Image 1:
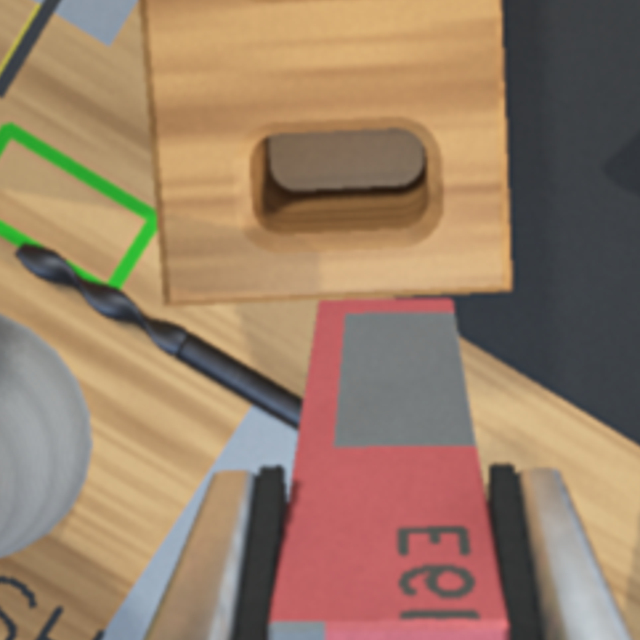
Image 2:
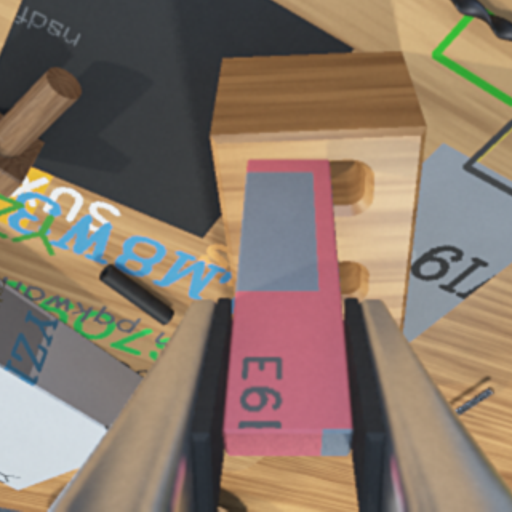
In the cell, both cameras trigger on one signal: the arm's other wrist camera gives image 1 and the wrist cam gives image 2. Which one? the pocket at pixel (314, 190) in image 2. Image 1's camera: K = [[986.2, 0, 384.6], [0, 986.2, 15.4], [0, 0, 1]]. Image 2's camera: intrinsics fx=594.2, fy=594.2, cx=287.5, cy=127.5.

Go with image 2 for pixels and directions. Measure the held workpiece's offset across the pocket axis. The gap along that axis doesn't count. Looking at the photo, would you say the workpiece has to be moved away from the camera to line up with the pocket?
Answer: Yes
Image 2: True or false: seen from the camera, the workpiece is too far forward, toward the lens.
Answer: True
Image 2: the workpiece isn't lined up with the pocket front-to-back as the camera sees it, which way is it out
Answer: forward, toward the camera
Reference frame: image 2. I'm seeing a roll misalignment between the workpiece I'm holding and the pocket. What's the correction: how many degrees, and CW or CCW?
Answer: 3° CCW
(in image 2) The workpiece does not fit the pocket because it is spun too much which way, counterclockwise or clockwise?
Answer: clockwise
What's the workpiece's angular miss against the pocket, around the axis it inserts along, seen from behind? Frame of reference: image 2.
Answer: 3 degrees clockwise
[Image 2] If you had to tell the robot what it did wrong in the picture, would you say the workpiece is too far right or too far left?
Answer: I'd say it's too far left.
